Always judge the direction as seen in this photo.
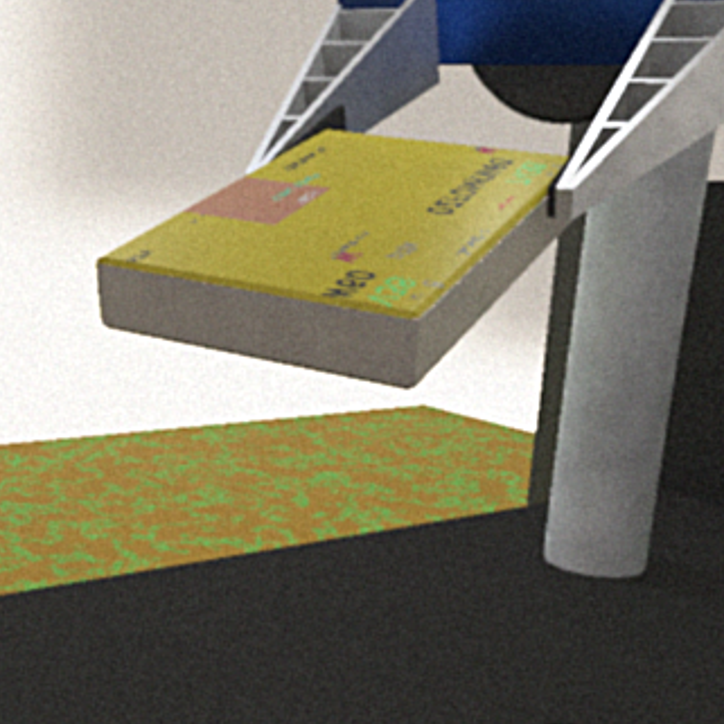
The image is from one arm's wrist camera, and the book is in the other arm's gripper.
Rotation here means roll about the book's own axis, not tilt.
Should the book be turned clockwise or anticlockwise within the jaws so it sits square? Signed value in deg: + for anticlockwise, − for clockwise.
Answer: 4
